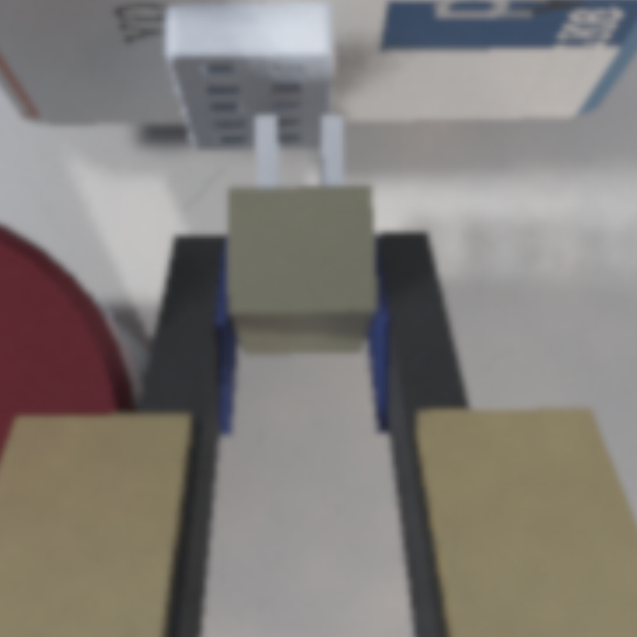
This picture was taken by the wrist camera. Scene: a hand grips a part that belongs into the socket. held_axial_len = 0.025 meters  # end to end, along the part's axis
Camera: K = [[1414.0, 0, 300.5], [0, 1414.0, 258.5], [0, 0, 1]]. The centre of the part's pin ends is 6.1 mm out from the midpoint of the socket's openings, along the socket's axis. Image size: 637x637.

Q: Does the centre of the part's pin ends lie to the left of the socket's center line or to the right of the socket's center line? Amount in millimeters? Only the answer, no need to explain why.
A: right, 5.6 mm
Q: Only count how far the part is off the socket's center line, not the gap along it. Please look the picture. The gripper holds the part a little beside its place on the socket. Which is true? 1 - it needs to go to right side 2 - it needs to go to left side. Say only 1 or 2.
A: 2
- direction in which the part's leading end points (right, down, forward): [-0.02, -0.98, 0.18]
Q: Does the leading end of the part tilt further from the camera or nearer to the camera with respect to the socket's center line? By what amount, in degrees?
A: 0 deg
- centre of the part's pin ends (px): (299, 152)
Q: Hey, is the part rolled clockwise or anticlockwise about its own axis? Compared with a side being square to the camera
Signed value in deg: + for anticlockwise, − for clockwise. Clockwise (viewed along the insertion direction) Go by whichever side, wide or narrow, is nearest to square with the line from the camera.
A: 0
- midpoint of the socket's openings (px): (256, 107)
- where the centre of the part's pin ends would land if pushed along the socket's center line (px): (299, 107)
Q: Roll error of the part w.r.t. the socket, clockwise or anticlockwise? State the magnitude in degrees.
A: 0 deg
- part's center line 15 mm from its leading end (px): (301, 263)
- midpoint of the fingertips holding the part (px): (301, 285)
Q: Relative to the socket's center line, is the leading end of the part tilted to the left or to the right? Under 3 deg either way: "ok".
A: ok
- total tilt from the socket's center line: 0 deg
